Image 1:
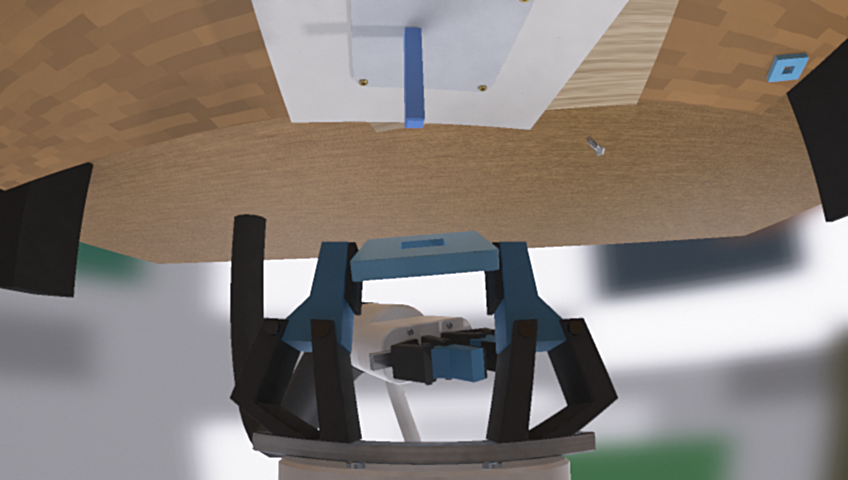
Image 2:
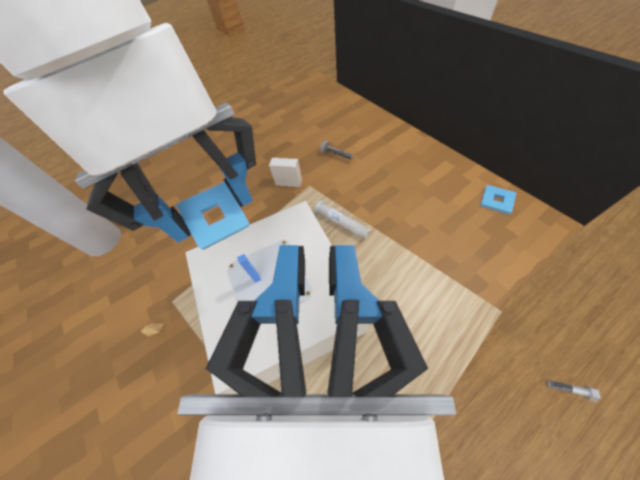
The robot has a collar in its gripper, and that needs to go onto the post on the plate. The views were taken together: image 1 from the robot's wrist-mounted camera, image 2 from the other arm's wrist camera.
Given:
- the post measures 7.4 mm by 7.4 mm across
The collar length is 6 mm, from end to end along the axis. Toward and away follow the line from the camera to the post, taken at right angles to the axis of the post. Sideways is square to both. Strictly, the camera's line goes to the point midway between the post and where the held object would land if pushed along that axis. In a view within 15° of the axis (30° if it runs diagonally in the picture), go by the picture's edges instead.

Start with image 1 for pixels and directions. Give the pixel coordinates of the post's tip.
[414, 124]

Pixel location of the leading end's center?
[422, 243]

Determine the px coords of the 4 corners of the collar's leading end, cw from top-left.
[367, 239], [476, 230], [499, 249], [348, 261]

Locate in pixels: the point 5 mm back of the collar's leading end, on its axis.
[424, 258]

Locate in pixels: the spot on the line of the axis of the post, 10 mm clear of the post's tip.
[415, 146]

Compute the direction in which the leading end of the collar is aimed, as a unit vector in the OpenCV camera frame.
[-0.08, -0.99, -0.15]

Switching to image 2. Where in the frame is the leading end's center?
[214, 216]

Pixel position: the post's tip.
[241, 258]

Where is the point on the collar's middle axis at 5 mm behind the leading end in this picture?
[213, 214]

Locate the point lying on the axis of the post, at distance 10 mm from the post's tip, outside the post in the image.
[237, 253]

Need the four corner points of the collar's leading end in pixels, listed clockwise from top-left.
[178, 207], [226, 184], [250, 226], [202, 251]

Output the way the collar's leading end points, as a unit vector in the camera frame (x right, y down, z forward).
[-0.13, 0.24, 0.96]

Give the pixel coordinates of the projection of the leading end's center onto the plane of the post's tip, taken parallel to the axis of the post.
[237, 247]

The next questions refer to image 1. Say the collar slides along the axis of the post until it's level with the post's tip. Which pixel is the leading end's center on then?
[418, 107]

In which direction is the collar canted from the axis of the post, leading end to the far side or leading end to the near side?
Near side

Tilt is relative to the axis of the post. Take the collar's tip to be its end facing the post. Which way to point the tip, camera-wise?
Away from the camera.

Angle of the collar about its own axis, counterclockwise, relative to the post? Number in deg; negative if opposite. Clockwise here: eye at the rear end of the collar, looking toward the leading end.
+7

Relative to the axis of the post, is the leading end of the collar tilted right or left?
Left

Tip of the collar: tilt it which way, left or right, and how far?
3° to the right

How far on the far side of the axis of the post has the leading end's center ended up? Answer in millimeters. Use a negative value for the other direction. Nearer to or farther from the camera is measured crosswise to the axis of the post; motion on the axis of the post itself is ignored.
-12.4

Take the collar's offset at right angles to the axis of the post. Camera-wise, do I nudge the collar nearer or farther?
farther

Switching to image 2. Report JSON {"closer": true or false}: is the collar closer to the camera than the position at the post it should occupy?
{"closer": false}
